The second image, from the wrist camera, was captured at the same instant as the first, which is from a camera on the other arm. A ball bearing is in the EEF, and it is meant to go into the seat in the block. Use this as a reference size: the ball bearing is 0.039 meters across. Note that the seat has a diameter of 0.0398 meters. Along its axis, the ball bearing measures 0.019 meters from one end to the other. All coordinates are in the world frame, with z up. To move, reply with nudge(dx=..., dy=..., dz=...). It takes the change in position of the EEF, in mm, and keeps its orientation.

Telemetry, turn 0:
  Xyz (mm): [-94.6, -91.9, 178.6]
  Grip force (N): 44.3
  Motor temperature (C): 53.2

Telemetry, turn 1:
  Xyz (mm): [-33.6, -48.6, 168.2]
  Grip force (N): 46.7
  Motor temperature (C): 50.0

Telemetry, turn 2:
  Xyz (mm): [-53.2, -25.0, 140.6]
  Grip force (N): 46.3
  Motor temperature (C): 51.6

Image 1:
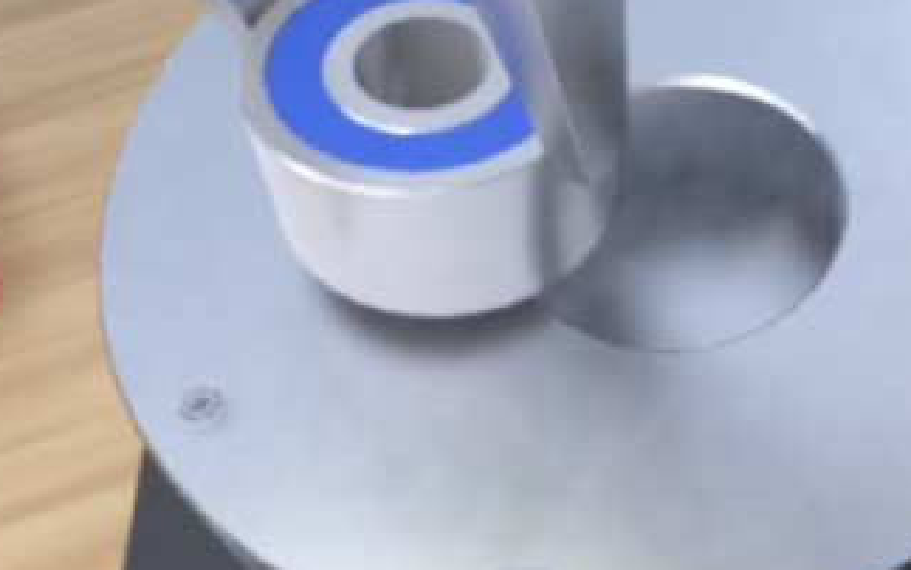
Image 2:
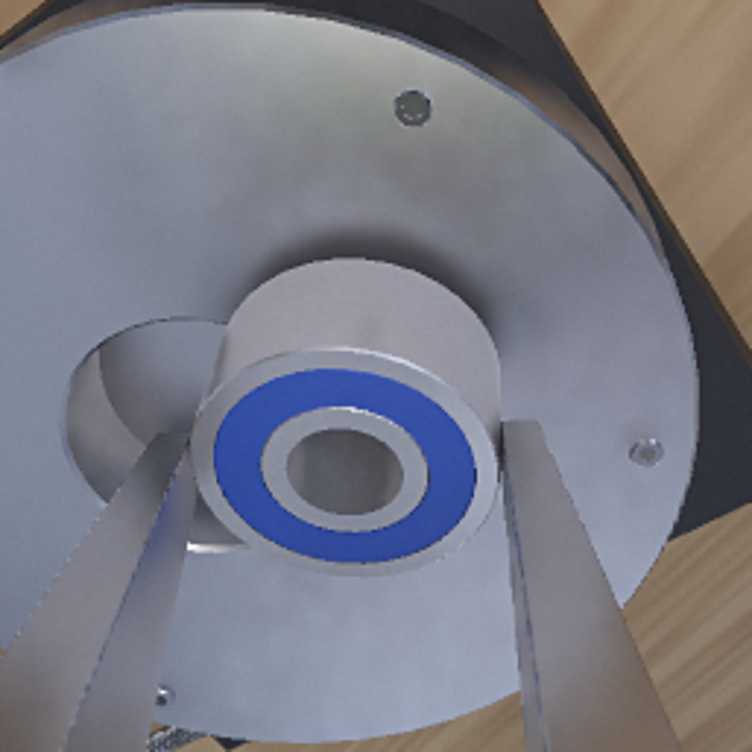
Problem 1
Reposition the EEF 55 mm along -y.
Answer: nudge(dx=0.0, dy=-55.0, dz=0.0)
